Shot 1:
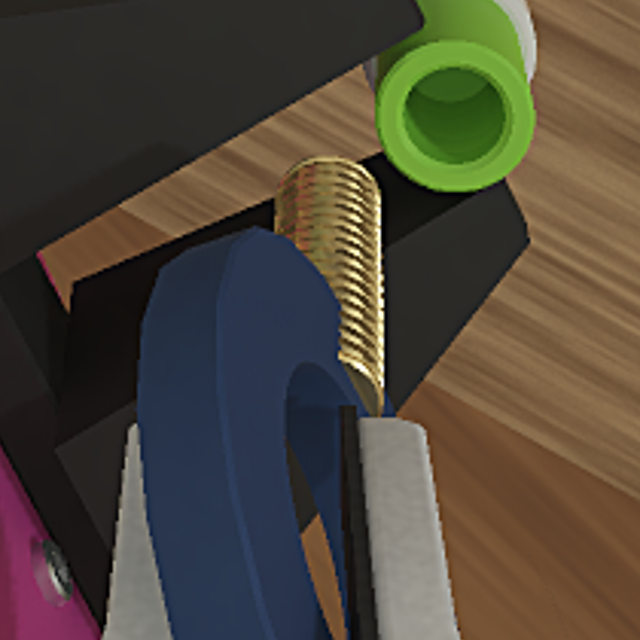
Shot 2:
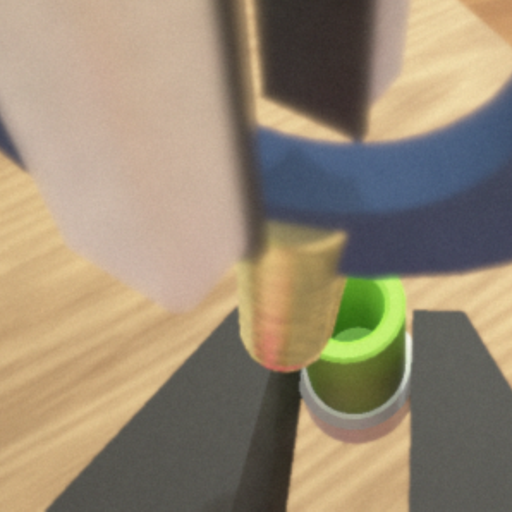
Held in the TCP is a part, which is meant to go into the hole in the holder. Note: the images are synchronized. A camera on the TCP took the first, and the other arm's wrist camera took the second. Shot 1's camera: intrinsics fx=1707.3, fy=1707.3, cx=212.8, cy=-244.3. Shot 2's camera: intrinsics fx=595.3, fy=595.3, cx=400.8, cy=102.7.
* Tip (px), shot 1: [328, 197]
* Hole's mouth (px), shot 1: [454, 118]
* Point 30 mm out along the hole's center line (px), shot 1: [469, 285]
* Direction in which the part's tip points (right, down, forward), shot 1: [0.08, -0.35, 0.93]
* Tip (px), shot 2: [287, 325]
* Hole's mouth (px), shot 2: [348, 303]
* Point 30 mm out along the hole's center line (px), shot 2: [321, 122]
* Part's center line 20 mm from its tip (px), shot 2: [299, 206]
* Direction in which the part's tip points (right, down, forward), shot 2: [-0.18, 0.64, 0.75]
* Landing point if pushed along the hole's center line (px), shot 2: [307, 386]
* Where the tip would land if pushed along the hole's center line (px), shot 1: [335, 127]

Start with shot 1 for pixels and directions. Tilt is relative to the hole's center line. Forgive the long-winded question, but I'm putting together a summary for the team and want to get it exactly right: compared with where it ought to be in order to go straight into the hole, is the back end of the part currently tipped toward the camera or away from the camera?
Away

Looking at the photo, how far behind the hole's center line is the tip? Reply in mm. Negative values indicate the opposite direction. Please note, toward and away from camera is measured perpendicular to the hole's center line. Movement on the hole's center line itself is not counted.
+1

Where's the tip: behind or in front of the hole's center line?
Behind

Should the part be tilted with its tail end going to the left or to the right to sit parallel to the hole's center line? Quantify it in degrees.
1° left

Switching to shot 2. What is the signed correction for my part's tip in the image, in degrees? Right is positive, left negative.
9°

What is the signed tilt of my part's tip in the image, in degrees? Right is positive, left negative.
-9°
